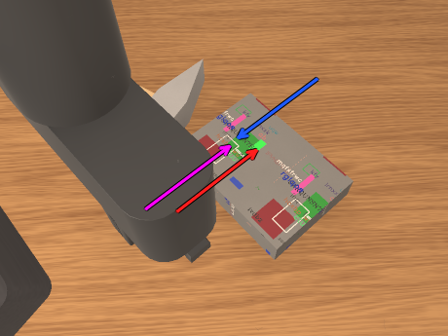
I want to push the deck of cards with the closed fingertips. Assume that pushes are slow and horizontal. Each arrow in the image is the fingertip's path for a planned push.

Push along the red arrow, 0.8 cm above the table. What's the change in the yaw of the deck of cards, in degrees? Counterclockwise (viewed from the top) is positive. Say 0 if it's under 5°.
-22
